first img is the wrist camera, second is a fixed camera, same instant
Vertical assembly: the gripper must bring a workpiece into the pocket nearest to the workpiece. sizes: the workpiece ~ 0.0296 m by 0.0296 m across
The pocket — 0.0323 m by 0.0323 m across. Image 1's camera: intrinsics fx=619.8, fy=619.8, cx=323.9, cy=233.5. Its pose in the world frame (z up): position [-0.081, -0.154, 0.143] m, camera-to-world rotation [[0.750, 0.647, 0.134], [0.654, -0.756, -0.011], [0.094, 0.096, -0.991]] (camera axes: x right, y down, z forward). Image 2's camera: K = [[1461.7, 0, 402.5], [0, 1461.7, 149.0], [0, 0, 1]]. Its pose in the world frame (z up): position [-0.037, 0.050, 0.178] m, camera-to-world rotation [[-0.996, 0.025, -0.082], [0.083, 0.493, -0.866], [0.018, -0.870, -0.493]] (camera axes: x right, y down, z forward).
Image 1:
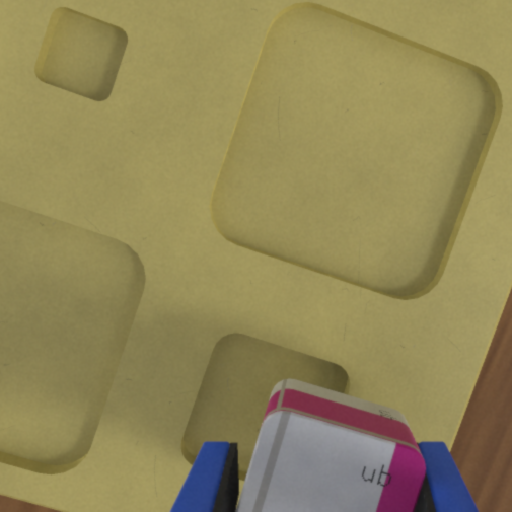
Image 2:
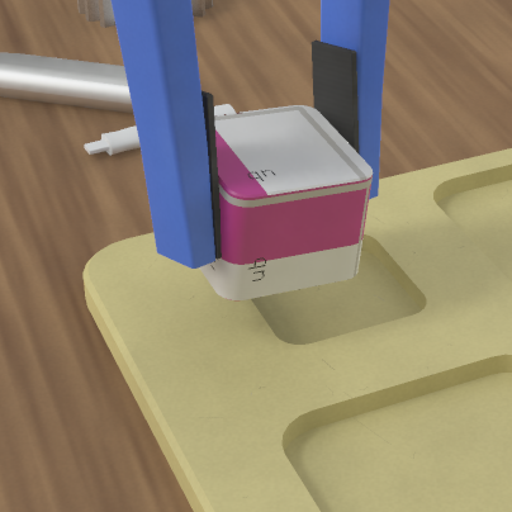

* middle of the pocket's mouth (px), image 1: (266, 415)
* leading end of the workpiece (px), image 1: (324, 461)
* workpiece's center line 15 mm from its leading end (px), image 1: (324, 491)
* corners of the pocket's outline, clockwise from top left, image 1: (220, 326), (356, 370), (309, 499), (174, 460)
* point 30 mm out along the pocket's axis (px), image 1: (266, 479)
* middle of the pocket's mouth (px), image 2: (329, 285)
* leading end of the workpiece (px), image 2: (264, 249)
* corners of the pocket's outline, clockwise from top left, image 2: (226, 264), (367, 229), (436, 308), (285, 350)
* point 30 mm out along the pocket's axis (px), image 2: (328, 158)
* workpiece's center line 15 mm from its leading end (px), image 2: (271, 184)
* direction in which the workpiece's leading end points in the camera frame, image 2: [-0.14, 0.86, 0.48]
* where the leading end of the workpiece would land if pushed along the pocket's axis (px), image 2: (265, 298)
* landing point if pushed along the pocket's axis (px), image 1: (319, 437)
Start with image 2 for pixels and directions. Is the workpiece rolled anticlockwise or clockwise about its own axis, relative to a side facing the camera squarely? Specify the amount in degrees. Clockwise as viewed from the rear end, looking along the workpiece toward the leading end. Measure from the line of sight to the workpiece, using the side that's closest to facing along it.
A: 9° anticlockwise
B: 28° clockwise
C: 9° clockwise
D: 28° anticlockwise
D
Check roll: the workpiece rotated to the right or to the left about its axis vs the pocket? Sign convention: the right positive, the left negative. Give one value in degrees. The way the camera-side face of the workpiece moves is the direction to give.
+3
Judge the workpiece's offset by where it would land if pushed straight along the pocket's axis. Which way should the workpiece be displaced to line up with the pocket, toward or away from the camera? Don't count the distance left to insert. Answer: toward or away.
away
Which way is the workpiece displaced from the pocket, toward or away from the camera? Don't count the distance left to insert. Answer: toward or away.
toward
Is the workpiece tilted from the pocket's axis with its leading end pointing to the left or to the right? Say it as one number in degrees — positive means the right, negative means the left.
-7
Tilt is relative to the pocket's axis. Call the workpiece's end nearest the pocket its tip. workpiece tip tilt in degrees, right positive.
-7
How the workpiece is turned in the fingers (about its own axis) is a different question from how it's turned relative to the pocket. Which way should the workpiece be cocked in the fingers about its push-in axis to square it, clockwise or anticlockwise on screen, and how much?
anticlockwise, 17°
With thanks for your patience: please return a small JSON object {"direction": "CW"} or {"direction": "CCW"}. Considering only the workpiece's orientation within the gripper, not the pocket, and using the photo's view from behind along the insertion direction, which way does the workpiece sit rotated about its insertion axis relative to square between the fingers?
{"direction": "CW"}
